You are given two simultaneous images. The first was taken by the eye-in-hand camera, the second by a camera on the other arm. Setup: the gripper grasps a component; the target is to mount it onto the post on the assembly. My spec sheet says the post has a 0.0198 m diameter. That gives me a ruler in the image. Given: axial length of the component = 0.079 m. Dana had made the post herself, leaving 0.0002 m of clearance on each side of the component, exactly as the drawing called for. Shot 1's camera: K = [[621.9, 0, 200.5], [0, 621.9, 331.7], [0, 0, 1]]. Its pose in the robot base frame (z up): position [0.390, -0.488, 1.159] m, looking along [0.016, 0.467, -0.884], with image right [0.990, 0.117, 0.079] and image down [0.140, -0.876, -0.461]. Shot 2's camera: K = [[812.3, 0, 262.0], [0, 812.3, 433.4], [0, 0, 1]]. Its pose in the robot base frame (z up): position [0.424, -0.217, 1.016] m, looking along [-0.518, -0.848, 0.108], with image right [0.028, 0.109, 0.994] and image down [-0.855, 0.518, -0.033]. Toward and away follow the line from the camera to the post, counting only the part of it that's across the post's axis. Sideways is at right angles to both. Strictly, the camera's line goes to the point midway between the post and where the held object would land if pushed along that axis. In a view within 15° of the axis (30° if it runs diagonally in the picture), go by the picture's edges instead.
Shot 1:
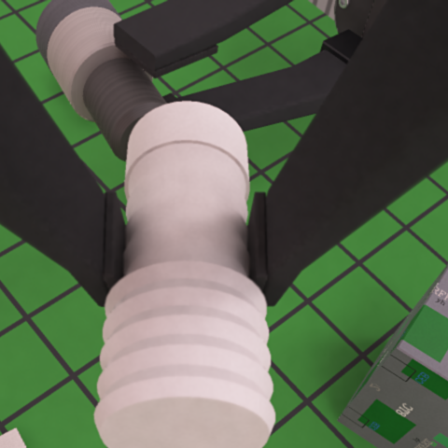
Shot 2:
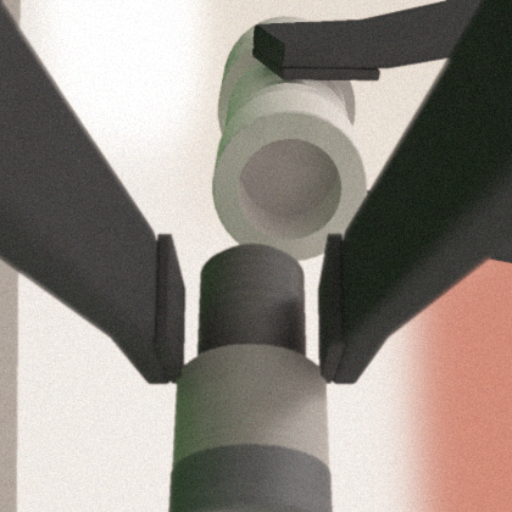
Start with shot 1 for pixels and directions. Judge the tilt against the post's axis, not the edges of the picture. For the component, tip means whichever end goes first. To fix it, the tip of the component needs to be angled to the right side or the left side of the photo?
It needs to be angled to the left side.

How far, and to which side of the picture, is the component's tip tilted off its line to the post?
23° to the right

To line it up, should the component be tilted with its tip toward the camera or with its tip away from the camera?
Tilt it 15° with its tip toward the camera.

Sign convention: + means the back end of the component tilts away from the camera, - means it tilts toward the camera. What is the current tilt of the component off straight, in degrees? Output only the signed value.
-15

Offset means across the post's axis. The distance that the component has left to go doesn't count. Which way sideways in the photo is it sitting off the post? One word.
right

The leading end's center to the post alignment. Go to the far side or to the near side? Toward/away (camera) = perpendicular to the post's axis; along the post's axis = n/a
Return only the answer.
Far side

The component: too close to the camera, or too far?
Too close
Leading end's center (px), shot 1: (187, 151)
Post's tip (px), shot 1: (146, 138)
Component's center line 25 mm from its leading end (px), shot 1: (186, 223)
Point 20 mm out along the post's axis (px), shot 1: (178, 187)
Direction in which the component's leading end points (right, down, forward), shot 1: [-0.01, -0.83, 0.56]
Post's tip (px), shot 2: (252, 270)
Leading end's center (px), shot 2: (289, 191)
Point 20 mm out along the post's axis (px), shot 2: (252, 188)
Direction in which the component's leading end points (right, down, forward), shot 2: [-0.01, 0.61, -0.79]
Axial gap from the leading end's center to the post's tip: 16 mm
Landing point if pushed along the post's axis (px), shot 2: (290, 257)
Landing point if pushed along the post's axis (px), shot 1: (161, 113)
